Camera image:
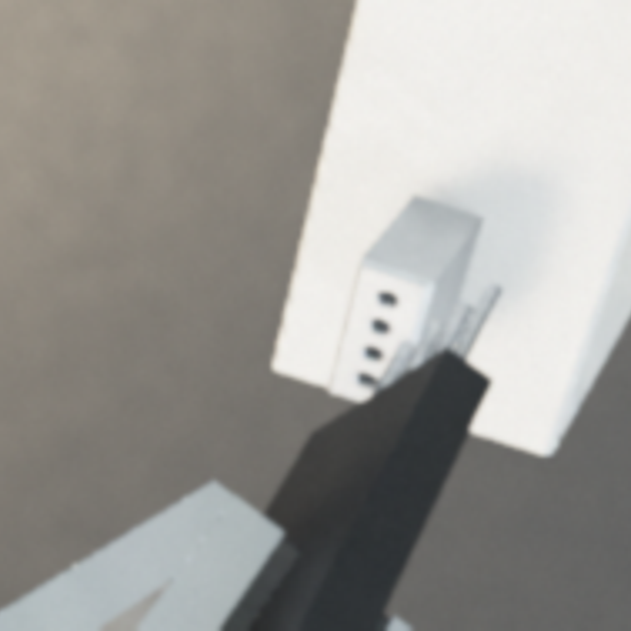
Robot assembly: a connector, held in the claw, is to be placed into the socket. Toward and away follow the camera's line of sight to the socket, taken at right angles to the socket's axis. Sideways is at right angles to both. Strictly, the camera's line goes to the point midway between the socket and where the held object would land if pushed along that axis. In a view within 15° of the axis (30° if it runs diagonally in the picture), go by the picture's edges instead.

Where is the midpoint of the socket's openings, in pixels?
(376, 340)

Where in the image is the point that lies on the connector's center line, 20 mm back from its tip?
(294, 608)

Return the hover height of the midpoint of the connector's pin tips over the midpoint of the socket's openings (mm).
1.9 mm

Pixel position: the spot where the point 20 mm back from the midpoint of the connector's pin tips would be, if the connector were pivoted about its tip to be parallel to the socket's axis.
(250, 596)

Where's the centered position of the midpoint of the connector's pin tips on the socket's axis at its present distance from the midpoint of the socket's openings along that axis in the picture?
(359, 362)

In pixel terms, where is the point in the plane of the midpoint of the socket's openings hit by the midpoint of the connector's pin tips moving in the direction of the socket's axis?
(465, 296)

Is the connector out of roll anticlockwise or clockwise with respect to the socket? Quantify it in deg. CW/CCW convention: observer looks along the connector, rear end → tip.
clockwise, 31 degrees

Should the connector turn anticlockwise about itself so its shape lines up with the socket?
yes

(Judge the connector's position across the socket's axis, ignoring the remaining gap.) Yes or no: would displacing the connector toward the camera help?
No

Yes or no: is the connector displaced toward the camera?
Yes
